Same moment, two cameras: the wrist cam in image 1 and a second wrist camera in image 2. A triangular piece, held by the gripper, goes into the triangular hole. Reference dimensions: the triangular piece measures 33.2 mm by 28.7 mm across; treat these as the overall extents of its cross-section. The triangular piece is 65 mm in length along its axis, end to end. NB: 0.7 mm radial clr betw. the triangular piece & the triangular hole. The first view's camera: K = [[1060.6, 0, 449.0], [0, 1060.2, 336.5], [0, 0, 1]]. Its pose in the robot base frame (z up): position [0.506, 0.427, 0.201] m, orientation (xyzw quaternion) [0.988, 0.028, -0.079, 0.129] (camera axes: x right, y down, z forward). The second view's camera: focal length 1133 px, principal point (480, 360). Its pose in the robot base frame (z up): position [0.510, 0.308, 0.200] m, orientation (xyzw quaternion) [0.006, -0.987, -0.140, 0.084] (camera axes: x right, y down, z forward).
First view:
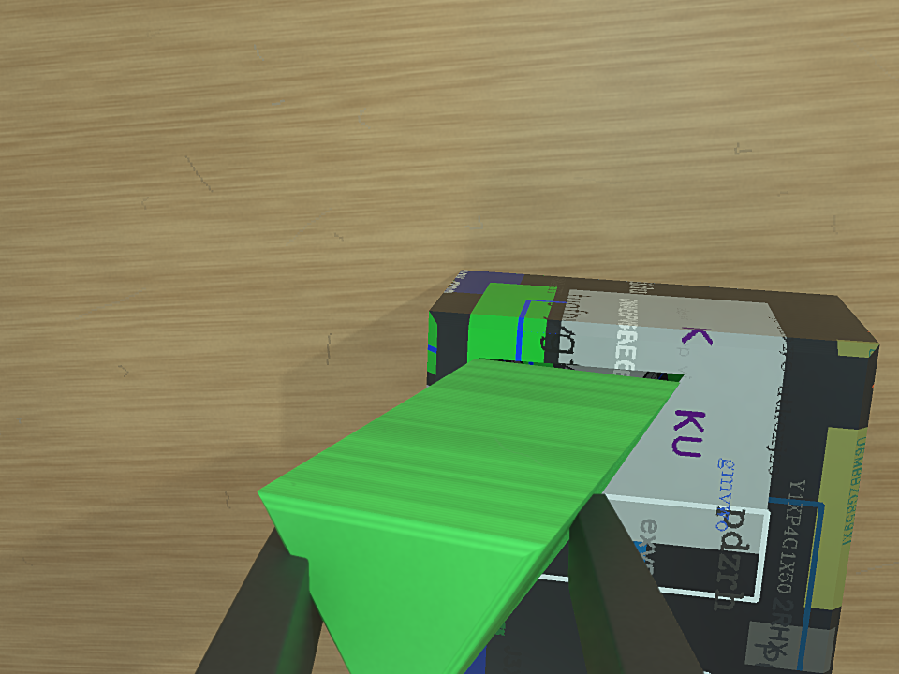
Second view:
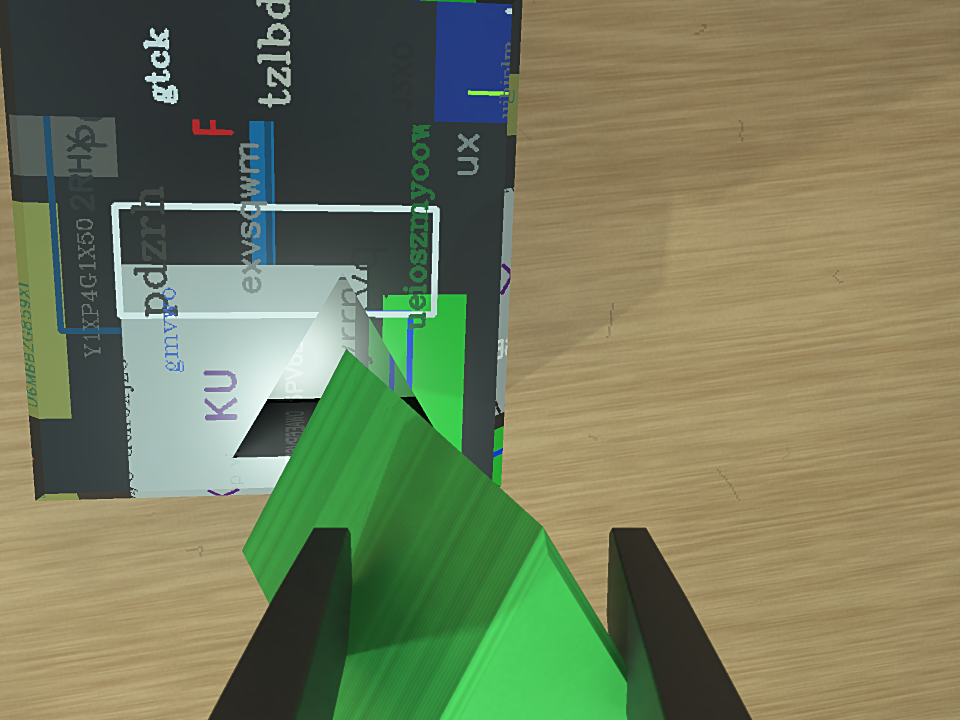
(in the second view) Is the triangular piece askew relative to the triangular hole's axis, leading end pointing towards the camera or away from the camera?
towards
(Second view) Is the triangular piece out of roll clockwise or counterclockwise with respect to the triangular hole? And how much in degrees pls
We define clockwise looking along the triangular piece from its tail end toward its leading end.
2° counterclockwise
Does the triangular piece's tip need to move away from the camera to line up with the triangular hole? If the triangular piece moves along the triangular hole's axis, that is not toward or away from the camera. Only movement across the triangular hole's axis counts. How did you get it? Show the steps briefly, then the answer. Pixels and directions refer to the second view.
The second view: leading end at (347, 469), triangular hole at (342, 396)
The first view: leading end at (574, 426), triangular hole at (576, 421)
Let g be the gap along the axis, d the offset away from the second view's camera, and s the offset to the right in the second view
s ≈ -0.9 mm
In the second view it looks 10.9 mm out along the axis: 0.31 g + 0.95 d + 0.01 s = 10.9
In the first view it looks 0.8 mm out along the axis: 0.33 g - 0.92 d + 0.2 s = 0.8
Solving: g = 18.3 mm, d = 5.5 mm
=> no
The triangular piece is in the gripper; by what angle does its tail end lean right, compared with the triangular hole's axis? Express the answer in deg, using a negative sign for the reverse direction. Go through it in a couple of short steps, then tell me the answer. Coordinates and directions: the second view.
Leading end at (347, 469)
50 mm back along its center line: (481, 632)
If it were straight, that would be at (371, 640)
The difference has a component of 111.2 px right
At about 9.2 px/mm, that's 111.2 / 9.2 = 12.1 mm
Its tail end leans asin(12.1 / 50) = 14° that way, so its leading end points left
=> 14
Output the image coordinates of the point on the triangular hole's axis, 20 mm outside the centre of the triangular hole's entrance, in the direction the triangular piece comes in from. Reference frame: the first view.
(570, 462)
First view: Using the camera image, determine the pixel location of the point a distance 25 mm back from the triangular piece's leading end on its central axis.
(520, 478)
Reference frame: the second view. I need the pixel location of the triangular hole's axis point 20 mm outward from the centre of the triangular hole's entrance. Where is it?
(348, 437)
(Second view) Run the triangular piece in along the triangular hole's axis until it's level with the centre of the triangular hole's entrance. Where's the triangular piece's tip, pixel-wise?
(341, 428)
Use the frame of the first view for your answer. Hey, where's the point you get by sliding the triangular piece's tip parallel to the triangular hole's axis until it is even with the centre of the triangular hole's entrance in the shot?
(579, 391)
